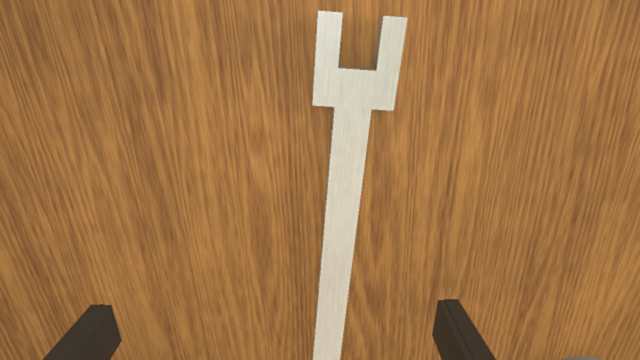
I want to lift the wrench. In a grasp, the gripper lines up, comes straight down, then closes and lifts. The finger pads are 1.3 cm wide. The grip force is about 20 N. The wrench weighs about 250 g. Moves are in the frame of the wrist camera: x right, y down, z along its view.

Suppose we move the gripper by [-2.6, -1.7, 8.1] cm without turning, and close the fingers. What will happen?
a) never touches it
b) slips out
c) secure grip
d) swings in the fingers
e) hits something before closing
e

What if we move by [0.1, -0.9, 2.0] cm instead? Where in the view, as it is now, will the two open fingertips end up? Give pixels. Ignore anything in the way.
[154, 272] and [417, 268]
